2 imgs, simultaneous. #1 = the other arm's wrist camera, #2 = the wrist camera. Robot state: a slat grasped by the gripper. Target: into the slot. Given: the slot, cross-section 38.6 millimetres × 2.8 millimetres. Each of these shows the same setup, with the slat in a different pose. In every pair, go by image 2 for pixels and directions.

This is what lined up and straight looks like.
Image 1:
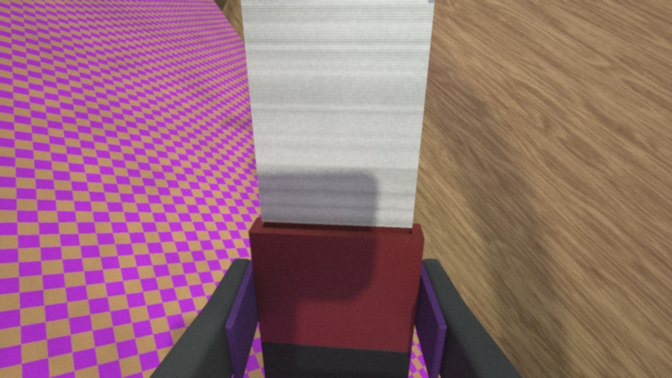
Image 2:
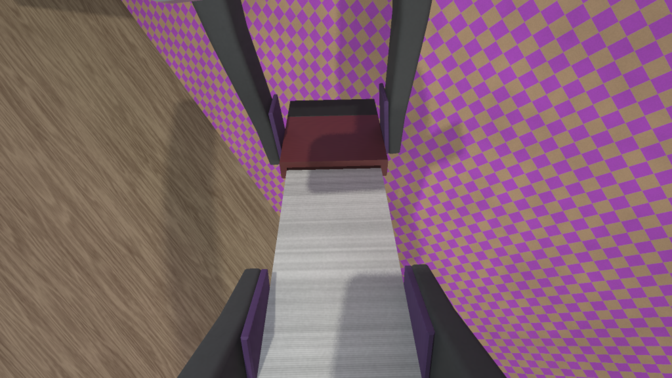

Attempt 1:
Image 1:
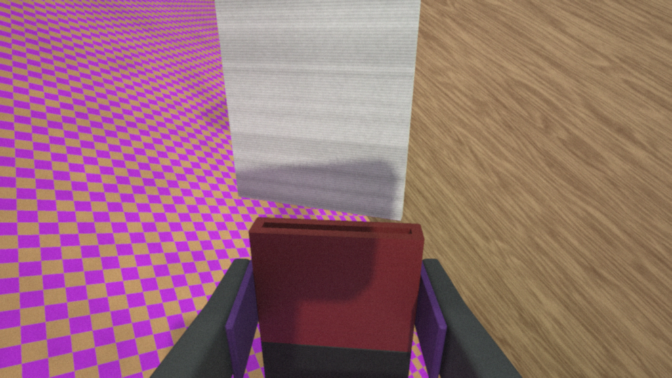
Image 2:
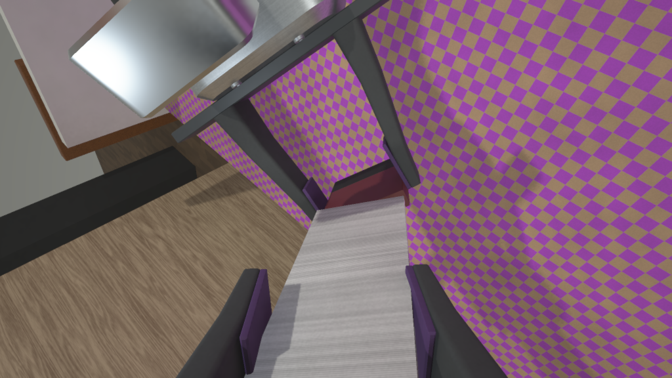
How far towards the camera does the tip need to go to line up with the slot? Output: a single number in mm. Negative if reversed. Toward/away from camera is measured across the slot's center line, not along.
-9.5

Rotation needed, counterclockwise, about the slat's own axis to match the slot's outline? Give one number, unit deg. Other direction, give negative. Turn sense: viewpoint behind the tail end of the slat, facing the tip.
13

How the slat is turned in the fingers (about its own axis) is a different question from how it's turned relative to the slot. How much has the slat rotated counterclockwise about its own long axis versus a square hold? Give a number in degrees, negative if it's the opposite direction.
13
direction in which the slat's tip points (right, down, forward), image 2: [0.14, -0.39, 0.91]

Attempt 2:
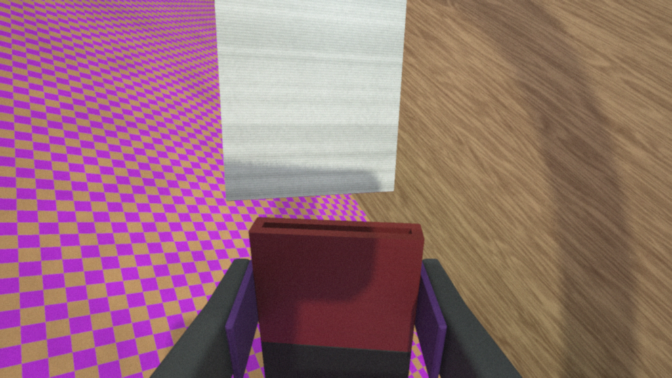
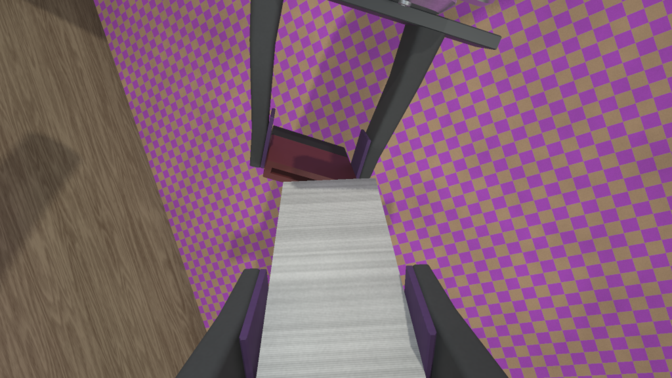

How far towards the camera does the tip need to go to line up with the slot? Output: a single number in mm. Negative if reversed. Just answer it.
-4.6

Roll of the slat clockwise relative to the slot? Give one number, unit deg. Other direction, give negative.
-22

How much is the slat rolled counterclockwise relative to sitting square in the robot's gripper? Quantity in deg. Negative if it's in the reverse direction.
0
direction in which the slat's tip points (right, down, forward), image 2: [-0.05, -0.57, 0.82]
